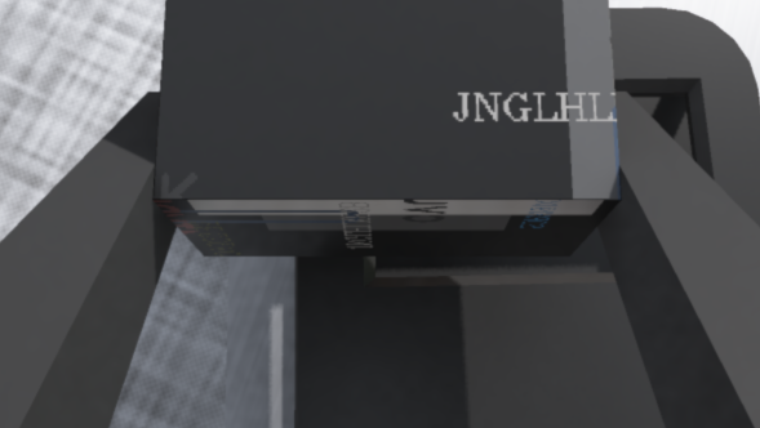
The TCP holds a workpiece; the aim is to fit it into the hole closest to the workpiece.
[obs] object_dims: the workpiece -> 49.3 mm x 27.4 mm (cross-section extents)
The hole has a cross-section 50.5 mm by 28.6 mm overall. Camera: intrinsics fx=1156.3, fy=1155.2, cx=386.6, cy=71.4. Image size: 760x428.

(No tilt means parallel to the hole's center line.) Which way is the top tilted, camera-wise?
Toward the camera.
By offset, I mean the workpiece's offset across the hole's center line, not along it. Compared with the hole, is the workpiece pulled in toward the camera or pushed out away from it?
Pulled in
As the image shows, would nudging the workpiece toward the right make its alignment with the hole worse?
No
